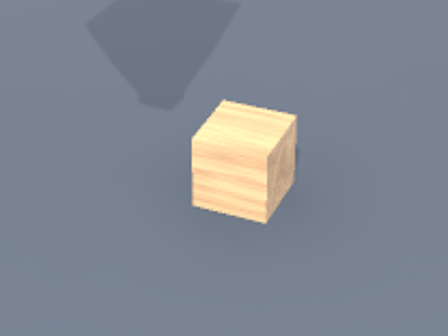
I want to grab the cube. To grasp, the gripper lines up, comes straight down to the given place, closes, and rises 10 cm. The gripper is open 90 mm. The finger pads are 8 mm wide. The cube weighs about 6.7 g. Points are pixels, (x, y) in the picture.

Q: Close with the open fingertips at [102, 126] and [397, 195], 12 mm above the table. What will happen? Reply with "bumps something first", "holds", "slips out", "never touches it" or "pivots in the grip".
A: holds
